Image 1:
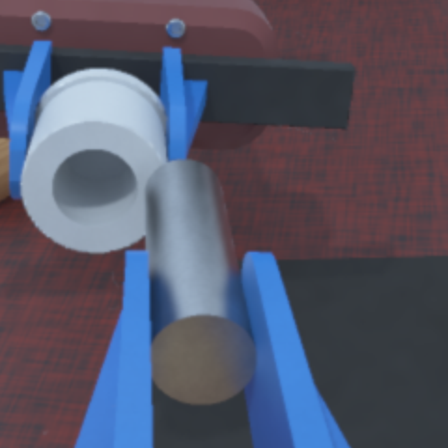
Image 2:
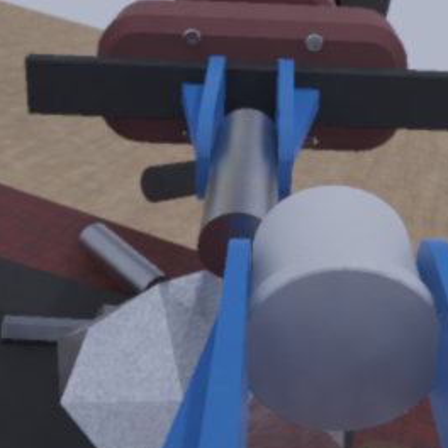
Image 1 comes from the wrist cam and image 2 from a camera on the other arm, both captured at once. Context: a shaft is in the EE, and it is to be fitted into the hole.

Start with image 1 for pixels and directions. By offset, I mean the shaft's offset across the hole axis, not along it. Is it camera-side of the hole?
No.

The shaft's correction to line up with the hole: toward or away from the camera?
Toward

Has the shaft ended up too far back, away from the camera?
Yes

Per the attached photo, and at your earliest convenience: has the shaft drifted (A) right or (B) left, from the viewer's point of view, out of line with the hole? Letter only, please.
A
